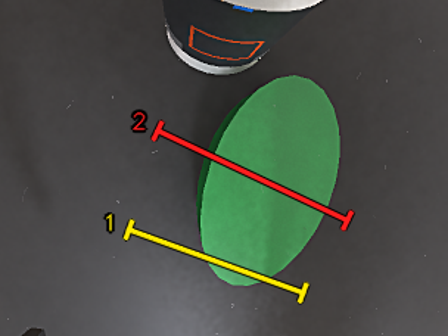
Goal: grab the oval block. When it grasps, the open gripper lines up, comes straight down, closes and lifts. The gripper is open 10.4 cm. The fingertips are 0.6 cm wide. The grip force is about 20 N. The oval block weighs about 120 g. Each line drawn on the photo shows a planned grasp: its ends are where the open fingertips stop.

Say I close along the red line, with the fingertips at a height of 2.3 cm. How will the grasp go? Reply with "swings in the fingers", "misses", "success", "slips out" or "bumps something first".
success
